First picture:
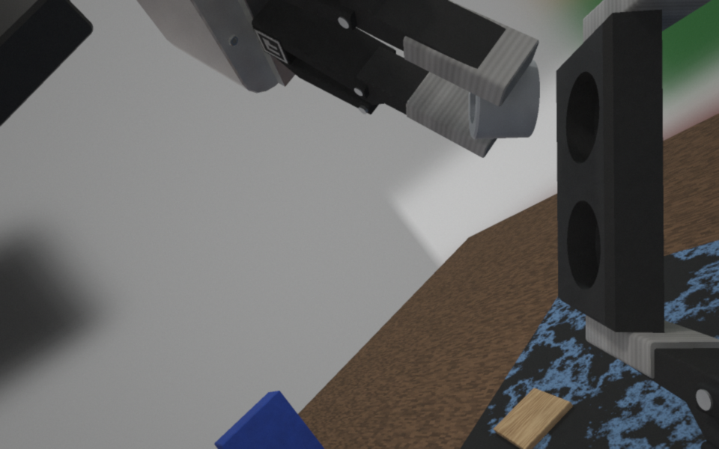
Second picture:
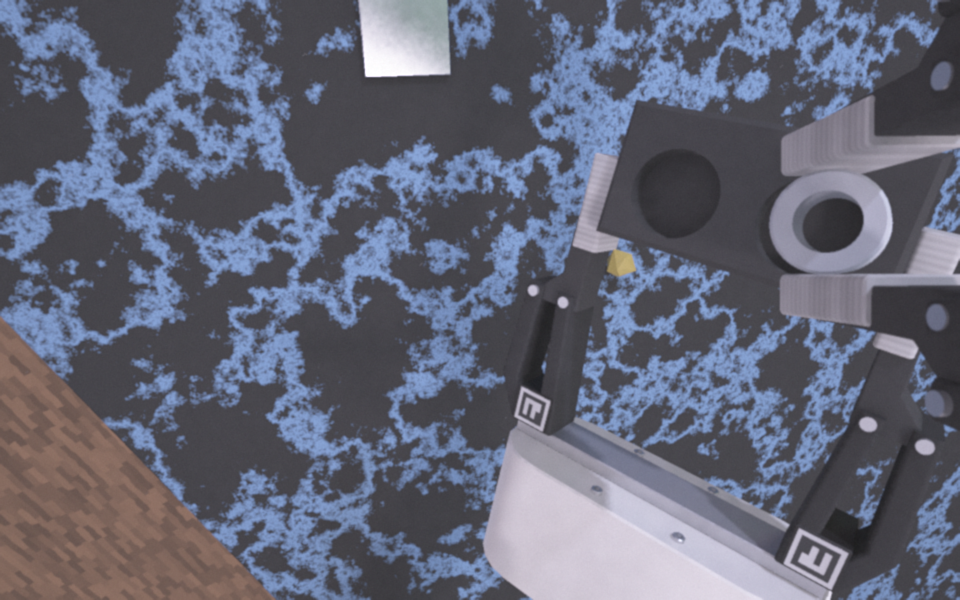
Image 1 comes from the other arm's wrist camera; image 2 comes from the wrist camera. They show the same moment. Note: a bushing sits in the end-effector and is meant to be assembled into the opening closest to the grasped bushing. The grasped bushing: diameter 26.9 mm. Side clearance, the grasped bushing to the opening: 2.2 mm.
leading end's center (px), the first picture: (529,99)
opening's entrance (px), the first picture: (581,118)
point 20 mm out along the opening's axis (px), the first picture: (521,120)
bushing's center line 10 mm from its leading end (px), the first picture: (500,100)
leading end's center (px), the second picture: (834,226)
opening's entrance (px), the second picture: (808,228)
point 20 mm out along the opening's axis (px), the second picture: (799,224)
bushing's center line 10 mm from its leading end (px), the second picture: (830,224)
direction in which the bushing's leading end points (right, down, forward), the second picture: [0.57, -0.04, 0.82]
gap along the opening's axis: 17 mm
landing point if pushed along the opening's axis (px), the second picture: (839,229)
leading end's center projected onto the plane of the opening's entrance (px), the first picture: (578,97)

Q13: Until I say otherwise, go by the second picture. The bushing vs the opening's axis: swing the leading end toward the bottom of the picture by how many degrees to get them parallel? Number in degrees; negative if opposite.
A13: 0
